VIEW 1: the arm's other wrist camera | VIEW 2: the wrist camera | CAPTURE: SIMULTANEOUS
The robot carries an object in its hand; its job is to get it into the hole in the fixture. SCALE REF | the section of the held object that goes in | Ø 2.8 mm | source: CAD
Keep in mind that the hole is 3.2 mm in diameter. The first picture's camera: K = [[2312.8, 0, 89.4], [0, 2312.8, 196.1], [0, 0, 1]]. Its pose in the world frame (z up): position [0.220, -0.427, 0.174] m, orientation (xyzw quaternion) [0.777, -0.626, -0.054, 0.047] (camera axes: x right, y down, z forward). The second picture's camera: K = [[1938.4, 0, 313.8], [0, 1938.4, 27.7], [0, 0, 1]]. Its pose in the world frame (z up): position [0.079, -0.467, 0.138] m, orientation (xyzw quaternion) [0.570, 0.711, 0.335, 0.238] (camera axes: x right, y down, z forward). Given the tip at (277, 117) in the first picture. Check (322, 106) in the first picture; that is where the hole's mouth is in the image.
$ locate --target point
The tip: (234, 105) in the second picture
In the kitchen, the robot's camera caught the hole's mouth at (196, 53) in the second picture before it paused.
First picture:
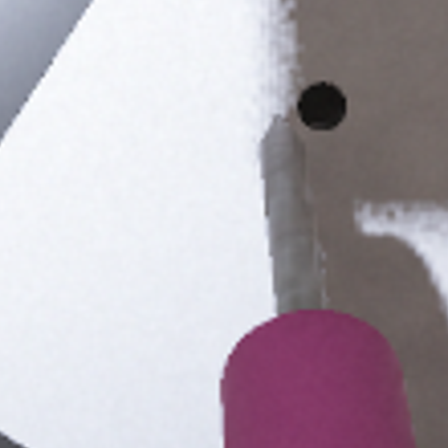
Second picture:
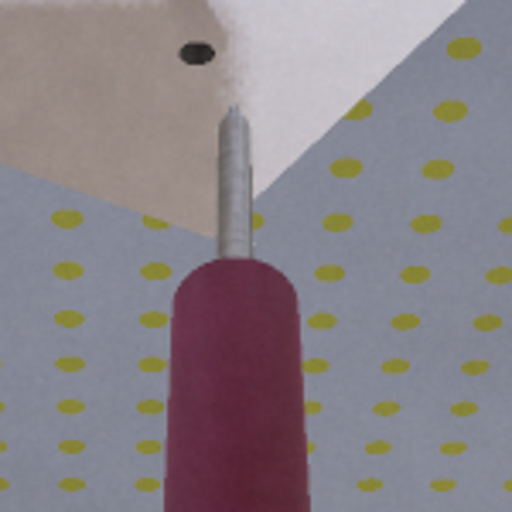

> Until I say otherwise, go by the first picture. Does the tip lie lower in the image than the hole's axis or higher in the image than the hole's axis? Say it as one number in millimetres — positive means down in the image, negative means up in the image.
0.0
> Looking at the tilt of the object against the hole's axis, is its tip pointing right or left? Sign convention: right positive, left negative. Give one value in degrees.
-1
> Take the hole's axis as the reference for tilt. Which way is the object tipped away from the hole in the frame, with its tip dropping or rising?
rising
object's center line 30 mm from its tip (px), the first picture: (311, 385)
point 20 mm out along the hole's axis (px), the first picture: (348, 142)
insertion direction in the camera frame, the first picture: [0.03, -0.14, 0.99]
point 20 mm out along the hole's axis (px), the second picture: (197, 238)
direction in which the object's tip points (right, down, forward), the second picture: [-0.04, -0.46, 0.89]
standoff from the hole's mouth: 6.1 mm
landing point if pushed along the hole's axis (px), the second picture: (233, 53)
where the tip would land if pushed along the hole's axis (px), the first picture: (272, 107)
